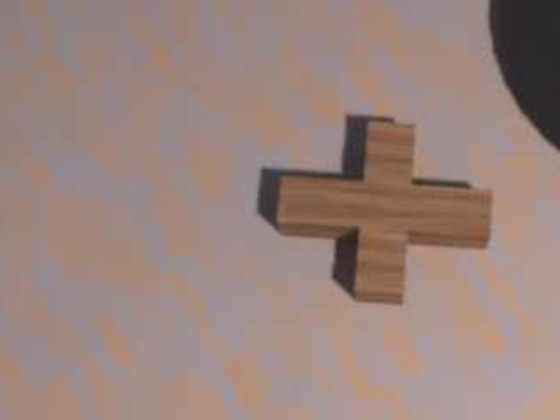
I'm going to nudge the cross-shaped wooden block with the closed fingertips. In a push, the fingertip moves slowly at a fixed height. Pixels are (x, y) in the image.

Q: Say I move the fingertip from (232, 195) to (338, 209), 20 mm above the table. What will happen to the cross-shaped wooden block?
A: It slides along with almost no turn.
